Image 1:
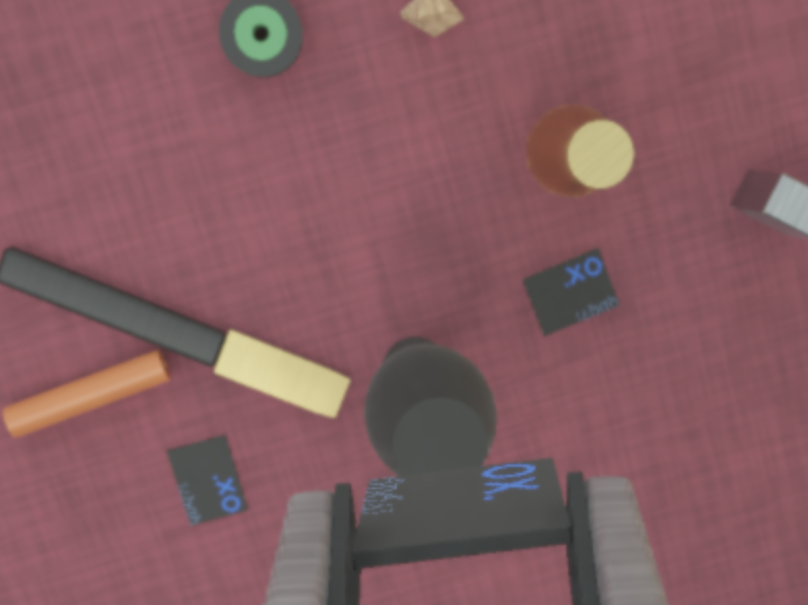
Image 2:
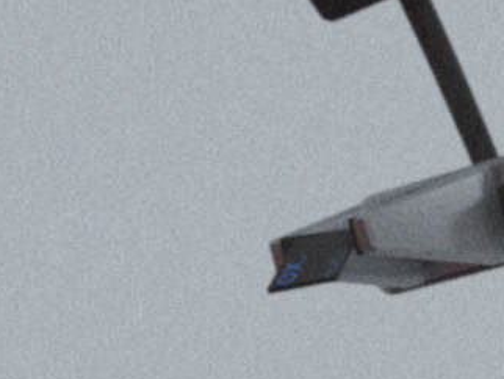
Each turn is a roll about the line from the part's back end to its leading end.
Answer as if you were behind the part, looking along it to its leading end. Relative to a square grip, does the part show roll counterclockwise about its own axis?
yes
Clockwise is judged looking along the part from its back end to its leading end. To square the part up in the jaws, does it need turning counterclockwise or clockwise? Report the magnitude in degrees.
clockwise, 4.2 degrees
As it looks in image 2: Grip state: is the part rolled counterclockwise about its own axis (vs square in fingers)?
no
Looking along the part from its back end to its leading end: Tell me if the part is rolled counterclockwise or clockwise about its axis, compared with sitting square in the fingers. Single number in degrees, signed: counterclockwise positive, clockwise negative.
4.2
